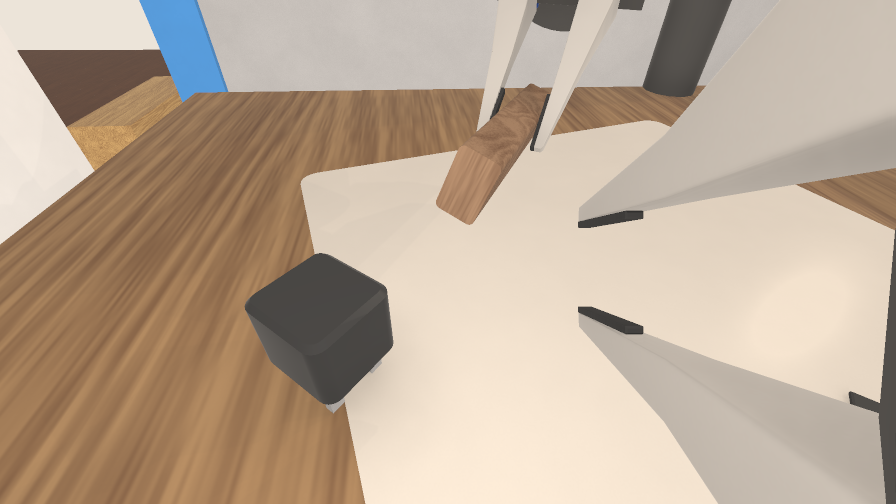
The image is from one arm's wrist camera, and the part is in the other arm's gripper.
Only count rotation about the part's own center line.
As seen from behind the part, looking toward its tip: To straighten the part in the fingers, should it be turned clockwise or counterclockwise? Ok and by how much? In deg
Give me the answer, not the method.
20° clockwise
